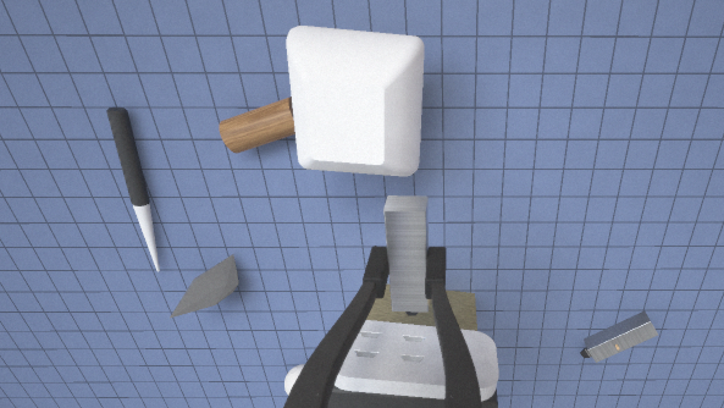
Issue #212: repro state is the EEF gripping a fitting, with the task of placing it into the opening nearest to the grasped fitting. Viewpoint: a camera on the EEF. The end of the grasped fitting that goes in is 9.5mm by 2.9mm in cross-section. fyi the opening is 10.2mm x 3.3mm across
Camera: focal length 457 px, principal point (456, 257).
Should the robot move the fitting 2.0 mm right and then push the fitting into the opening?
No. Swing the fitting's back end 6.9° right and 2.3° to the far side, pivoting on its tip. Then make that move, and guide it straight in.
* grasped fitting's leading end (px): (411, 314)
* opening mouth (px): (413, 338)
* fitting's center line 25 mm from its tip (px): (409, 267)
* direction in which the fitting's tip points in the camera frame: [-0.02, 0.82, 0.57]
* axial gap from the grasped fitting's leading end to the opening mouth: 13.8 mm
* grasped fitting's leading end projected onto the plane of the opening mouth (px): (409, 338)
